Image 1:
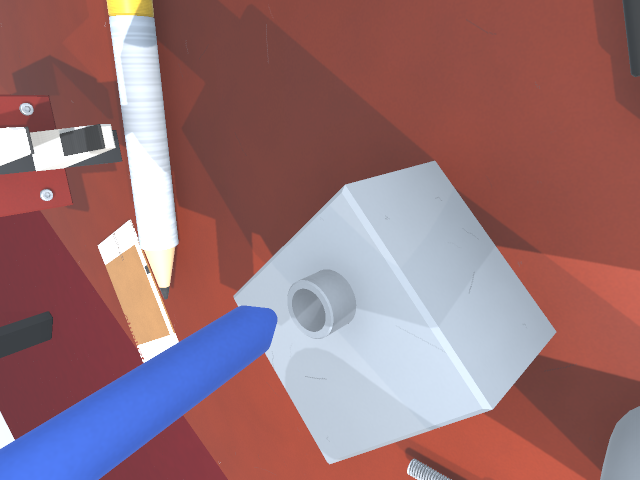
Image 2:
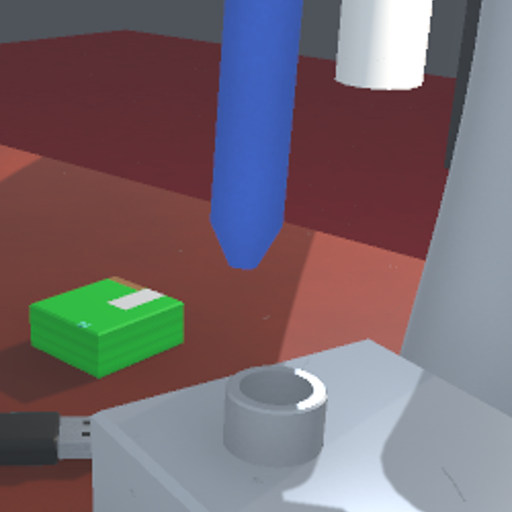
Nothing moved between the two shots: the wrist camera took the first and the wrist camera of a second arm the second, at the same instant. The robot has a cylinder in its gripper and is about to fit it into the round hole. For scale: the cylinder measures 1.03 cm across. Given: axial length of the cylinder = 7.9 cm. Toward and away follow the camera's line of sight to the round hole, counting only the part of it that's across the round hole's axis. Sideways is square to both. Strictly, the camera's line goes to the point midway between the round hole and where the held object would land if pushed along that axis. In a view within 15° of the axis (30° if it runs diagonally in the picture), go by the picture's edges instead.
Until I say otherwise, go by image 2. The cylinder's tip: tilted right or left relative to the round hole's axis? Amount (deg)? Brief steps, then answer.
Tip at [242, 266]
30 mm back along its center line: [260, 44]
If it were straight, that would be at [253, 45]
The difference has a component of 6.1 px right
At about 7.65 px/mm, that's 6.1 / 7.65 = 0.8 mm
Its rear end leans asin(0.8 / 30) = 2° that way, so its tip points left
So: left, 2°
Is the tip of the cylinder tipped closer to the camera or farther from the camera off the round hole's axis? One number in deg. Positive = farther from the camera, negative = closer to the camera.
-9
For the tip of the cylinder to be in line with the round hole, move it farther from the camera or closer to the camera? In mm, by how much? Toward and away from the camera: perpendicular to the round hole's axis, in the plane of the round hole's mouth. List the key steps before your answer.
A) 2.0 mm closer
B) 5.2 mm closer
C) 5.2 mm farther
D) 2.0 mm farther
Image 2: tip at [242, 266], round hole at [276, 387]
Image 1: tip at [269, 316], round hole at [308, 310]
Let g be the gap along the axis, d the offset away from image 2's camera, and s the offset to the right in image 2
s ≈ -5.8 mm
In image 2 it looks 16.9 mm out along the axis: 0.89 g + 0.46 d + 0.01 s = 16.9
In image 1 it looks 7.6 mm out along the axis: 0.76 g - 0.56 d + 0.33 s = 7.6
Solving: g = 16.4 mm, d = 5.2 mm
So: B
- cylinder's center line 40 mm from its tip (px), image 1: [93, 436]
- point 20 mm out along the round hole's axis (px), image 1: [243, 343]
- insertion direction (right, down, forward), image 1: [0.66, -0.25, 0.71]
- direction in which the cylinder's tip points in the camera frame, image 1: [0.53, -0.29, 0.80]
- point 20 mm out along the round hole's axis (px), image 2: [285, 256]
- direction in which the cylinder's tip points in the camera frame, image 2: [-0.07, 0.95, 0.30]
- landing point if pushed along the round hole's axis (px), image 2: [237, 369]
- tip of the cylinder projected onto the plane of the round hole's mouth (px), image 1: [322, 291]
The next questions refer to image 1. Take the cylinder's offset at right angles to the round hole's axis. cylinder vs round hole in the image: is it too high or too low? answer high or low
high
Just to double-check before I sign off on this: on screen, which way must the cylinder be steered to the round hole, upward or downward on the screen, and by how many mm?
Downward, 2.5 mm
